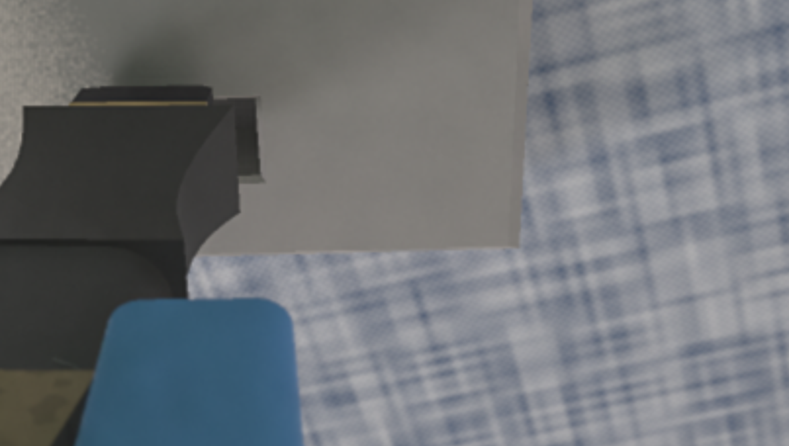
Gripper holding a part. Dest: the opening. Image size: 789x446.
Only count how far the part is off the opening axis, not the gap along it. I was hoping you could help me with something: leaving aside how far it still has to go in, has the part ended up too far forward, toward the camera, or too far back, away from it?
forward
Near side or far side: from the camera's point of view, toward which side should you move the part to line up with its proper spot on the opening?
Far side
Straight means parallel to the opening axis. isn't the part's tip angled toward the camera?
no
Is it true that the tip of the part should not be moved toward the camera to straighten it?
No
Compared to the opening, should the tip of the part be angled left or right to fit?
Left.
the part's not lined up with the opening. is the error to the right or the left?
to the left
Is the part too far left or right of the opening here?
left
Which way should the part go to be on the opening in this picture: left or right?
right
